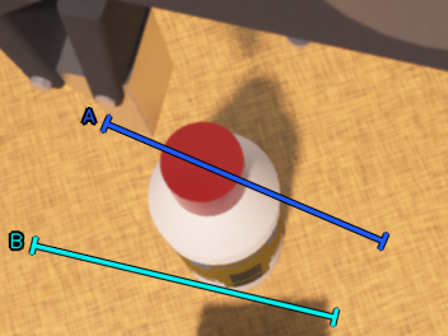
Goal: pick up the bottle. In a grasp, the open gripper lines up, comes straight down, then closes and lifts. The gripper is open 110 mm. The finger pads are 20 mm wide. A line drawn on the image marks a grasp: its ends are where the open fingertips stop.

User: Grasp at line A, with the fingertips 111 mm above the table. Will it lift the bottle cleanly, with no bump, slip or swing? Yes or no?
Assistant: Yes
